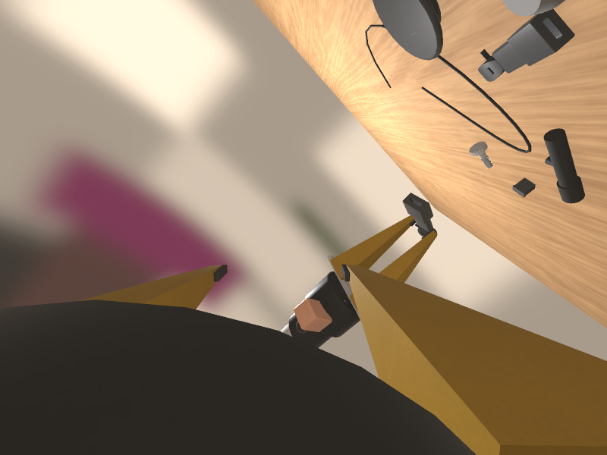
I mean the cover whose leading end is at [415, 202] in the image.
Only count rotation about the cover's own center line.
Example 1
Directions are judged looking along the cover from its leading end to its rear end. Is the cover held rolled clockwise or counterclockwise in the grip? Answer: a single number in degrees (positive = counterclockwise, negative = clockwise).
13.5
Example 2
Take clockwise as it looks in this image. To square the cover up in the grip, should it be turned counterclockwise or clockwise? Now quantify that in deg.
Clockwise, 13.5 degrees
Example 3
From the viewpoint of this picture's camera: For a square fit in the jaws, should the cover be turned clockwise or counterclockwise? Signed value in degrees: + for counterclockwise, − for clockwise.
-13.5
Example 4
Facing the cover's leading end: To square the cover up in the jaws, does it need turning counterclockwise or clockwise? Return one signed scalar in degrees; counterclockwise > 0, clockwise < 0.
-13.5
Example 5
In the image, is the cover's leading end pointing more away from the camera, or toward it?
Toward
